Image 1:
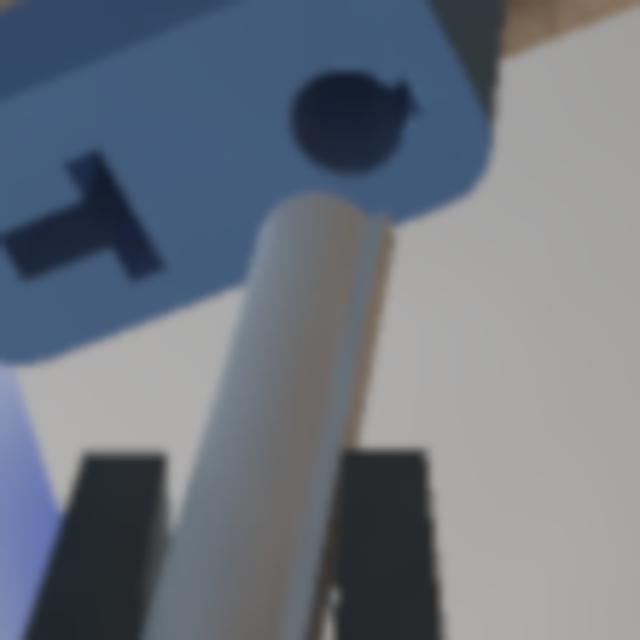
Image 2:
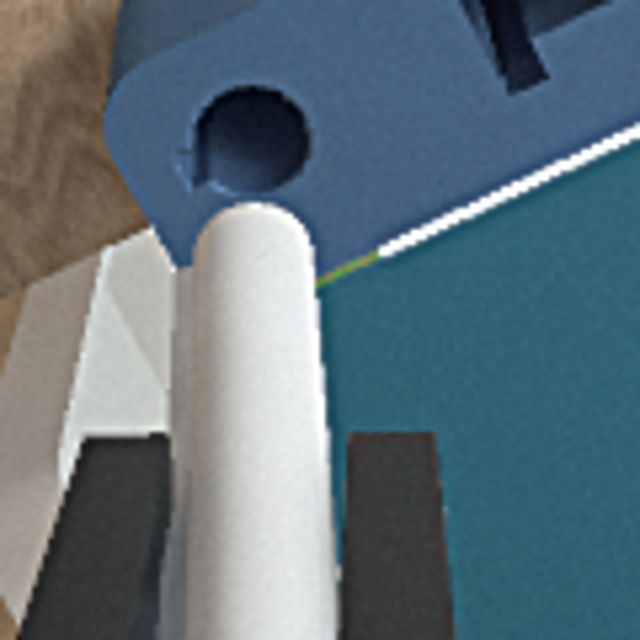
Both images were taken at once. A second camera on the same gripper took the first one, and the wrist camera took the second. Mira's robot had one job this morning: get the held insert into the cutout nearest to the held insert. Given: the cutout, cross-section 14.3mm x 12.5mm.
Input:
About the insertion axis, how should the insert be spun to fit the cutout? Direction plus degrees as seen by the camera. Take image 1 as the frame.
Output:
CCW 6°
